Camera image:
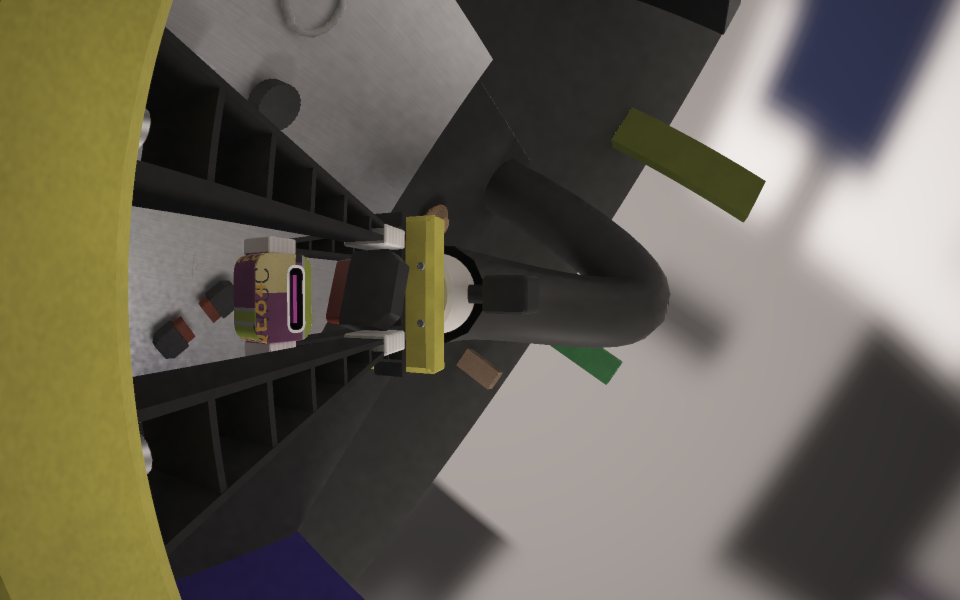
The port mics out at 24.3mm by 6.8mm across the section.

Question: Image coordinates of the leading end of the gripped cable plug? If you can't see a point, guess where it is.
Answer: (336, 291)
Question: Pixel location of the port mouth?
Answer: (296, 299)
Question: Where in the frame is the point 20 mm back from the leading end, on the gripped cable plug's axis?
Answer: (376, 289)
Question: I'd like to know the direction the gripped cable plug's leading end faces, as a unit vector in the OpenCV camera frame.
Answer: [-0.89, 0.02, 0.45]
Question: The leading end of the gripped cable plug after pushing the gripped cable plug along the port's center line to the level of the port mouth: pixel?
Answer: (303, 291)
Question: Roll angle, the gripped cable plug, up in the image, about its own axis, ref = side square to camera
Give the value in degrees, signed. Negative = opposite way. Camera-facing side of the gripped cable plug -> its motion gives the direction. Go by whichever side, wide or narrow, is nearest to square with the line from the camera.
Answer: 19
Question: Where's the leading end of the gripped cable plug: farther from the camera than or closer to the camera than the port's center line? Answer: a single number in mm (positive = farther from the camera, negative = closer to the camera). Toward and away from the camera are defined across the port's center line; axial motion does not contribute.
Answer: 3.8
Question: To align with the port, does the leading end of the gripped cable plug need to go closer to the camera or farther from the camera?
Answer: Closer
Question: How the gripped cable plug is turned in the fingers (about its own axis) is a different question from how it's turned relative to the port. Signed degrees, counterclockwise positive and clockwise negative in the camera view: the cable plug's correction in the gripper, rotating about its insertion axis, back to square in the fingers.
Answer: 18°
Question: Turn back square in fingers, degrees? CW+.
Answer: -18°
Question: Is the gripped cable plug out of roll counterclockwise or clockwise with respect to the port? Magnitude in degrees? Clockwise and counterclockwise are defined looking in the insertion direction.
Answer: 18° clockwise
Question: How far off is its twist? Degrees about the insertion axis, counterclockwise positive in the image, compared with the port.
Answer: -18
